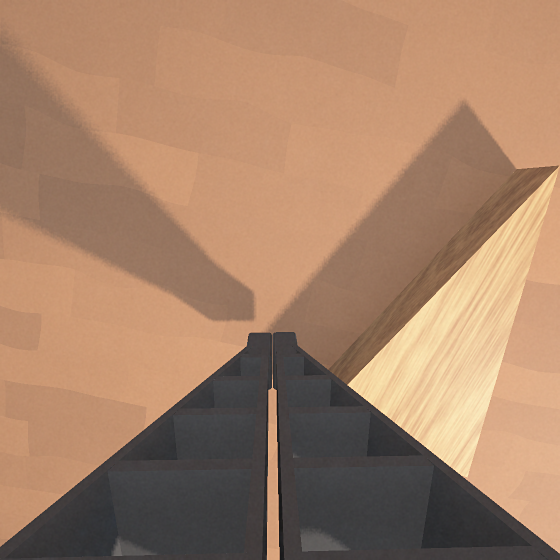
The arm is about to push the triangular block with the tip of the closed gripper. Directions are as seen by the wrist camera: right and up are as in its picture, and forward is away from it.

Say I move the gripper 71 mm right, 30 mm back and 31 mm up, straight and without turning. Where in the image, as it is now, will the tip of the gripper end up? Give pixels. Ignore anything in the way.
[532, 255]

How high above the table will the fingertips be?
33 mm

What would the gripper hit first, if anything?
Nothing

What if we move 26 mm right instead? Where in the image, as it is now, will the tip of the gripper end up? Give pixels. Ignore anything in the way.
[344, 347]
